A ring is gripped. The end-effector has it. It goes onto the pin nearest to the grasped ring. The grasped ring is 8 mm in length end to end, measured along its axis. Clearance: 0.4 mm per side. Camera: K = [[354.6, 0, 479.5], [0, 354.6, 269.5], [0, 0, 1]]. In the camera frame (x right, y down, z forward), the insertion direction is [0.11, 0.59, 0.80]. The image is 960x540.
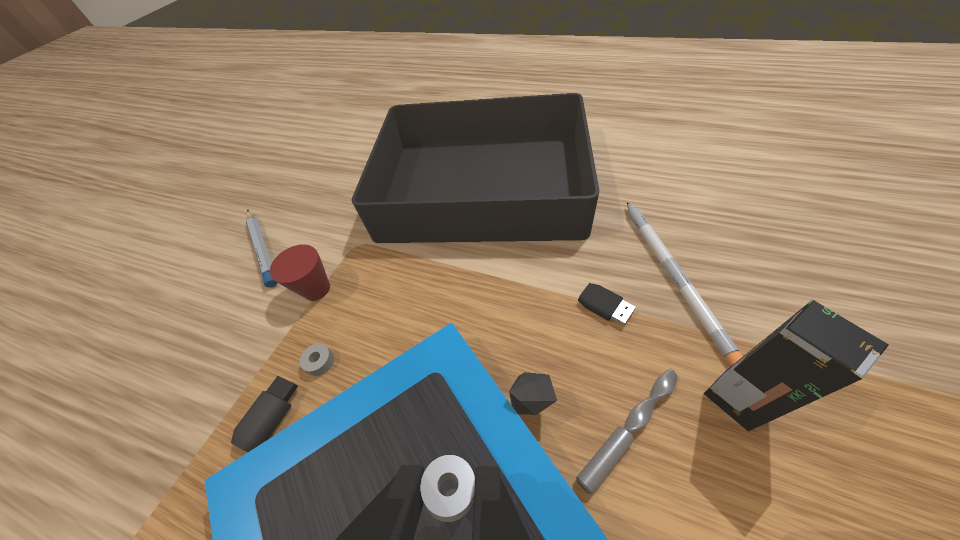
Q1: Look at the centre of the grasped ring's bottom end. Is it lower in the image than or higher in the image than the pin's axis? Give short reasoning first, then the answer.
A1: Leading end at [449, 490], pin at [452, 498]
Gap along the axis ≈ 6.2 mm
Pushed straight on, it lands at [452, 492]
Its miss has a component of 6.3 px up in the image
Scale that way ≈ 3.25 px/mm
Offset = 6.3 / 3.25 = 1.9 mm
=> higher

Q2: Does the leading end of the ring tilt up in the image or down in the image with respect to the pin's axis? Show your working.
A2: Leading end at [449, 490]
10 mm back along its center line: [447, 482]
If it were straight, that would be at [444, 487]
The difference has a component of 5.4 px up in the image
At about 3.53 px/mm, that's 5.4 / 3.53 = 1.5 mm
Its back end leans asin(1.5 / 10) = 9° that way, so its leading end points down in the image
=> down
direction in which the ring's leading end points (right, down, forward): [0.01, 0.71, 0.70]
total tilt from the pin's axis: 11 deg
